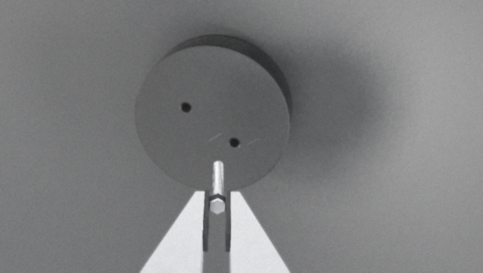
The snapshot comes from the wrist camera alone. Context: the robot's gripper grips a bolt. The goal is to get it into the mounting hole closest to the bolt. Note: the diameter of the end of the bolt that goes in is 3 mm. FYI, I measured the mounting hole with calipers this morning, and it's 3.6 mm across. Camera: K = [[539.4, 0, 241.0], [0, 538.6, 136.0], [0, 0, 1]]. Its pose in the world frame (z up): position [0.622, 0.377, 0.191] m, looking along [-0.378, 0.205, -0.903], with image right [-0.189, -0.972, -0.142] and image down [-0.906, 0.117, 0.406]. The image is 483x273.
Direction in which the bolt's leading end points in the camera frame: [-0.02, -0.46, 0.89]
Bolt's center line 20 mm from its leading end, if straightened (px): [205, 197]
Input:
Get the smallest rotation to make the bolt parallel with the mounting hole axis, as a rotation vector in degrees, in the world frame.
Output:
[-9, 5, 0]
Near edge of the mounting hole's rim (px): [235, 139]
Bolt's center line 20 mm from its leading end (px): [217, 201]
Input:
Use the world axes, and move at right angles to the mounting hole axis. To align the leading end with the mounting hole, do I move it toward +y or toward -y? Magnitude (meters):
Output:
-y, 0.001 m
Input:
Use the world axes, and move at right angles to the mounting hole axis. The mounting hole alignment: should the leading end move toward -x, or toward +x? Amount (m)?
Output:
-x, 0.002 m
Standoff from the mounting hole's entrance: 0.020 m
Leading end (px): [218, 164]
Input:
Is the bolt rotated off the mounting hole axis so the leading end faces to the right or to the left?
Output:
Left
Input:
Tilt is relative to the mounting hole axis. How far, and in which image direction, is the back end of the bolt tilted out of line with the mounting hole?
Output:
10.1° to the right
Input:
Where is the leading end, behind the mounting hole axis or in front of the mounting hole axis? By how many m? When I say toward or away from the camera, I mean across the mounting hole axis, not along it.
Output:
In front, 0.001 m
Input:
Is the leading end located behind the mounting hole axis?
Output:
No
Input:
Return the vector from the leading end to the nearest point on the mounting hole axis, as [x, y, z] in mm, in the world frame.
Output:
[-2.0, -1.5, 0.0]
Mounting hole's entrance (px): [234, 143]
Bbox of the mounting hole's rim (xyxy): [229, 138, 239, 148]
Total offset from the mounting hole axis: 0.003 m
